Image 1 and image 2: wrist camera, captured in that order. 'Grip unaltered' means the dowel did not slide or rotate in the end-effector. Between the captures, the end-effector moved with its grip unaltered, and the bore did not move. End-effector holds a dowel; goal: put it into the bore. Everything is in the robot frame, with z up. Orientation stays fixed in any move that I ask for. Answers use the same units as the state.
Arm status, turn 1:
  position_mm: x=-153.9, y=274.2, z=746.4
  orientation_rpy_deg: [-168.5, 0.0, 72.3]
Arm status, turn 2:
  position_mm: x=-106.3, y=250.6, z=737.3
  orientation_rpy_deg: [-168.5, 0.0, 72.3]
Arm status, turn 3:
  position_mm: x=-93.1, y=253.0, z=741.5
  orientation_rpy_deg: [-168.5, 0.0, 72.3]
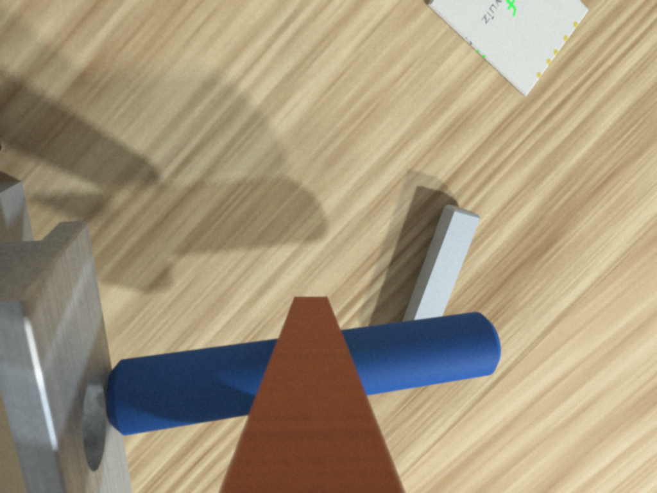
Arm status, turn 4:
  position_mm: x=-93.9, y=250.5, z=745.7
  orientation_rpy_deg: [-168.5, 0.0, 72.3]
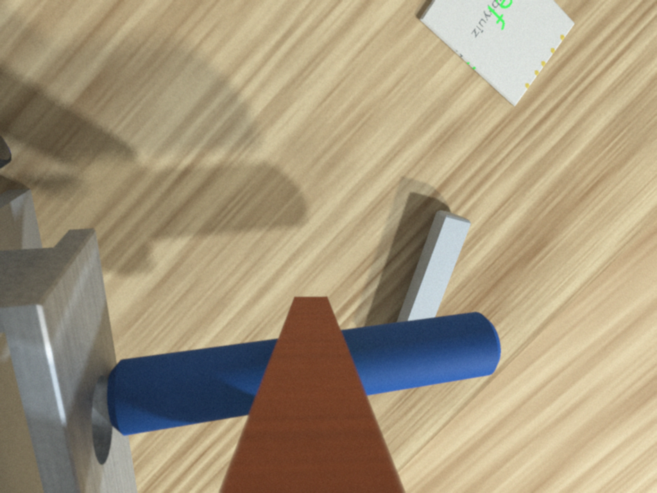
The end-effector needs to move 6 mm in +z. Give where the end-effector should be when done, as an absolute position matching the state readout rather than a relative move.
x=-93.9, y=250.5, z=751.7
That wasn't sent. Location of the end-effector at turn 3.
x=-93.1, y=253.0, z=741.5
